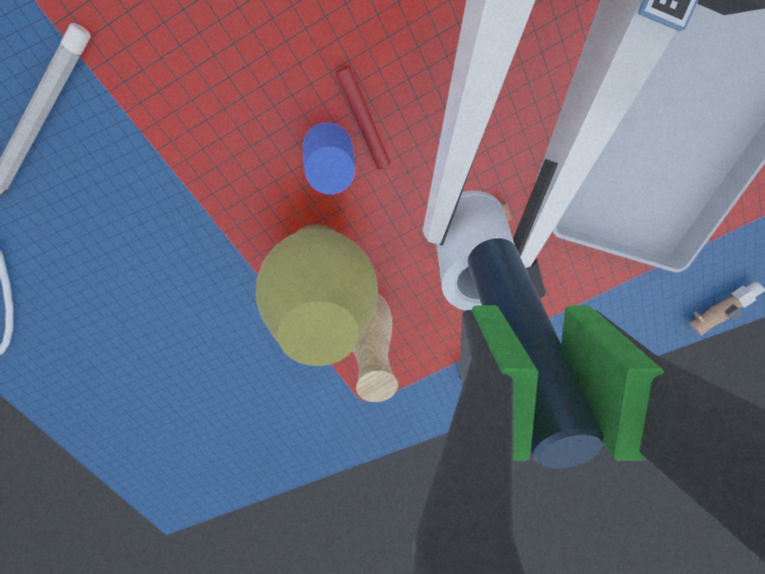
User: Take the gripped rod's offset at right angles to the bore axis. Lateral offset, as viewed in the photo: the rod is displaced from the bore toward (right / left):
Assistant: Right

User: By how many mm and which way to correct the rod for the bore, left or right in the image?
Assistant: 5.2 mm left

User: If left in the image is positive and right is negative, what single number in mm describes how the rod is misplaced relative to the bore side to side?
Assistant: -5.2 mm

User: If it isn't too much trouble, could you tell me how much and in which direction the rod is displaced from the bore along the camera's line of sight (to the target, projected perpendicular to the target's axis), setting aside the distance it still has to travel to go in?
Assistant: 14.0 mm toward the camera

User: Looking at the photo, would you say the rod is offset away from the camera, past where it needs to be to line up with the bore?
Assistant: No

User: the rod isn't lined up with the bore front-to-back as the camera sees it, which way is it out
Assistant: forward, toward the camera

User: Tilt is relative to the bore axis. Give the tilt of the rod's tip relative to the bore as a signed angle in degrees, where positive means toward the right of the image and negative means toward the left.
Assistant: -5°

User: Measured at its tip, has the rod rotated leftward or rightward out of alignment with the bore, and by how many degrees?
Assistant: Leftward, 5°

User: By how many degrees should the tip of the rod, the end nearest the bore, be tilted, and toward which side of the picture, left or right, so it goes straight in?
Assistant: 5° to the right

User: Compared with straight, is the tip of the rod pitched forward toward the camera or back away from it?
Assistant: The tip is pitched forward toward the camera.

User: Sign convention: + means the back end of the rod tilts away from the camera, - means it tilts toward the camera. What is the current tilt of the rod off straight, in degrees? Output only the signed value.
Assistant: +2

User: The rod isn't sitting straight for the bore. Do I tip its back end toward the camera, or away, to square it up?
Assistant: Toward
